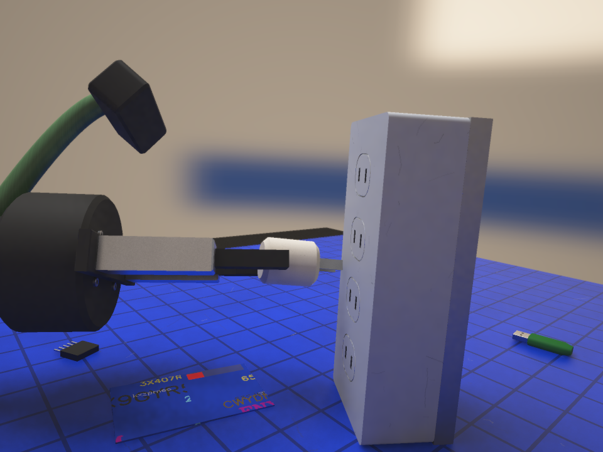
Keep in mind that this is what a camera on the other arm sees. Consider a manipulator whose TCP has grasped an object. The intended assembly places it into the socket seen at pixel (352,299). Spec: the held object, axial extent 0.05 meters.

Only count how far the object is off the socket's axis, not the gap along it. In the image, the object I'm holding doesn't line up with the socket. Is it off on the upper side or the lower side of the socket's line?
upper
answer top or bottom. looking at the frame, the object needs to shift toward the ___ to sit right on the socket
bottom
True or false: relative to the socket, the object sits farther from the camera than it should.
True
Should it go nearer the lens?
Yes
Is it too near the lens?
No
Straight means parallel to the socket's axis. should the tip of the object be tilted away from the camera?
no
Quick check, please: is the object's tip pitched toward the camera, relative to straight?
No
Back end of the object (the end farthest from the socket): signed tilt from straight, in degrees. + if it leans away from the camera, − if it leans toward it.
-7°
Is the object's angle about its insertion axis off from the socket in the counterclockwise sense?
Yes.
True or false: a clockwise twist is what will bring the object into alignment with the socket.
True
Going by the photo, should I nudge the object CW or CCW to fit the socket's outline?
Nudge it 22° CW.
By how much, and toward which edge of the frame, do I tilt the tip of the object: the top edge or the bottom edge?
3° toward the top edge
